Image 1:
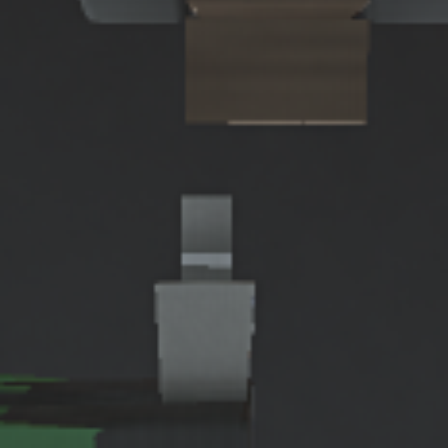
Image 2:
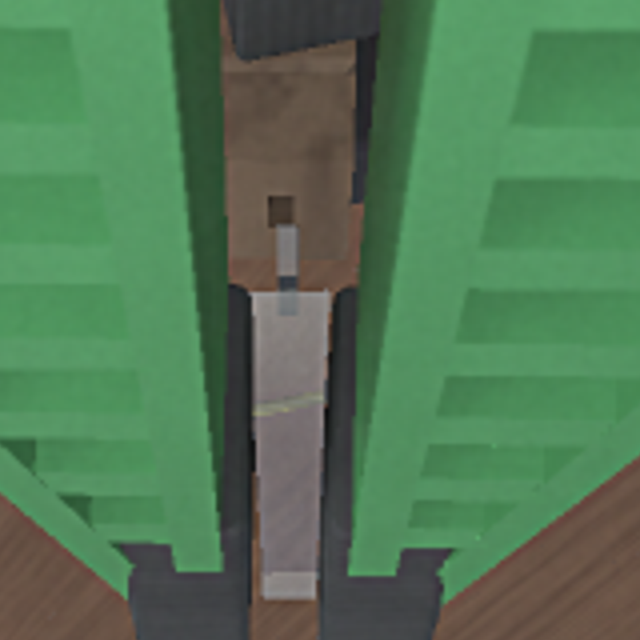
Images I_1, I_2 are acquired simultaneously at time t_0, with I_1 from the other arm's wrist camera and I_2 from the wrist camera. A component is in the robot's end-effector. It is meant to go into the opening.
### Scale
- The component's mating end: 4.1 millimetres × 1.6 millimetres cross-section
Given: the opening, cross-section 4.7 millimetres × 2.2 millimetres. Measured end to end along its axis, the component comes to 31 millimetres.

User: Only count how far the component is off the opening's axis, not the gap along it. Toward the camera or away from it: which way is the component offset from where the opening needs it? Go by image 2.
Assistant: Toward
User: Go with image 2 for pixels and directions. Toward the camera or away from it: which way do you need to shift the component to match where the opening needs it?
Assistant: Away
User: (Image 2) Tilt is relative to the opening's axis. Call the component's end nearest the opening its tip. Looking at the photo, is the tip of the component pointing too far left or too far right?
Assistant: It's pointing too far left.
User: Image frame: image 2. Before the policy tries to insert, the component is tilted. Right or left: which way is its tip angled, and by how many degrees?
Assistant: Left, 2 degrees
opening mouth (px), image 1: [275, 123]
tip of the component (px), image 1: [207, 196]
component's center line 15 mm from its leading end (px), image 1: [205, 375]
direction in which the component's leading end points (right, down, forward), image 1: [0.01, -1.00, -0.08]
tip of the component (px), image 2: [287, 239]
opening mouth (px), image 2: [280, 212]
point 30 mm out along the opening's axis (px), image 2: [271, 536]
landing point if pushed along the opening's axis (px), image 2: [289, 173]
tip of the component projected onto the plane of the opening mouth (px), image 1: [208, 122]
